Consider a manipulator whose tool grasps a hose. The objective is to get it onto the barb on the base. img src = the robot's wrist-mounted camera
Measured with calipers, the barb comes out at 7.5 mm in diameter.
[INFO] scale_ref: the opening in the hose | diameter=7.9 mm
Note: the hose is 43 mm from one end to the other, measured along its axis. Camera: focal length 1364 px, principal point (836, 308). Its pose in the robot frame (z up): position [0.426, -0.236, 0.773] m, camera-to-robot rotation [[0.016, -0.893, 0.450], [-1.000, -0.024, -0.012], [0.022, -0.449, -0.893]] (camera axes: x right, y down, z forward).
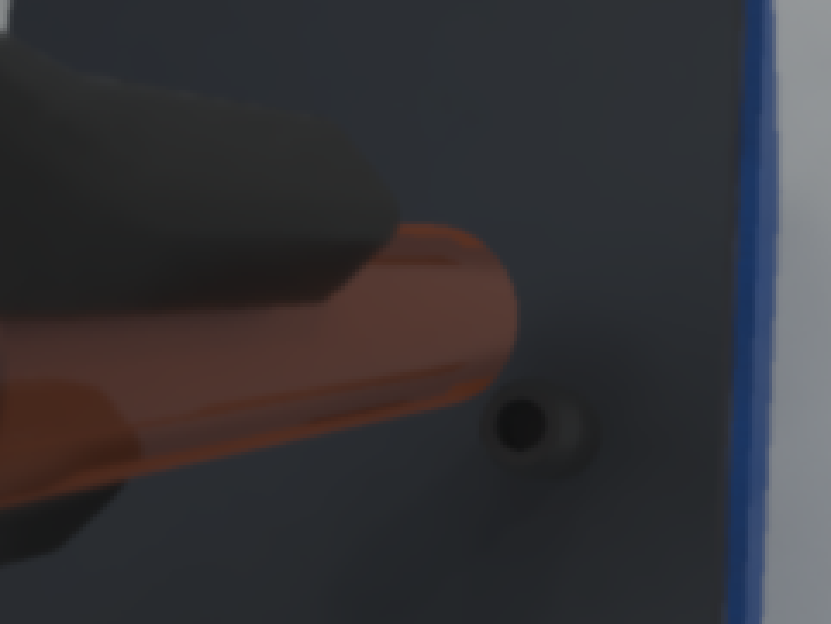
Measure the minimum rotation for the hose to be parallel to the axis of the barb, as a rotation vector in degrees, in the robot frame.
[11, 10, 4]
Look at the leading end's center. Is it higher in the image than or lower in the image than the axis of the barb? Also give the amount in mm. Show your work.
Leading end at (434, 315), barb at (520, 424)
Gap along the axis ≈ 8.0 mm
Pushed straight on, it lands at (465, 330)
Its miss has a component of 94.5 px toward the top of the picture
Scale that way ≈ 13.75 px/mm
Offset = 94.5 / 13.75 = 6.9 mm
Answer: higher, 6.9 mm
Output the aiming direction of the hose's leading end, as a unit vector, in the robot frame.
[0.48, -0.20, -0.86]
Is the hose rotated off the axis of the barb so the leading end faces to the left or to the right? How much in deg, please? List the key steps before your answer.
Leading end at (434, 315)
30 mm back along its center line: (117, 343)
If it were straight, that would be at (251, 226)
The difference has a component of 137.1 px to the left
At about 22.2 px/mm, that's 137.1 / 22.2 = 6.2 mm
Its back end leans asin(6.2 / 30) = 12° that way, so its leading end points to the right
Answer: right, 12°
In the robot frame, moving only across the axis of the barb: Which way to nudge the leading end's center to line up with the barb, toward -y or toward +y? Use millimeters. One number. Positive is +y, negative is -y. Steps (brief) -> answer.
Move to the right ≈ 4.3 mm, along [0.02, -1.00, 0.01]
Move toward the bottom of the picture ≈ 6.9 mm, along [-0.95, -0.02, -0.32]
y: 4.3 × -1.0 + 6.9 × -0.02 = -4.4 mm
Answer: -4.4
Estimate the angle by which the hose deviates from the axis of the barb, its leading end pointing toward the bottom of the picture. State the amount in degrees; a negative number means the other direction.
-10
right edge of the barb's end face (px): (561, 424)
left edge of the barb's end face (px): (479, 424)
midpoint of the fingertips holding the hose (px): (202, 339)
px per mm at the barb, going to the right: 13.9
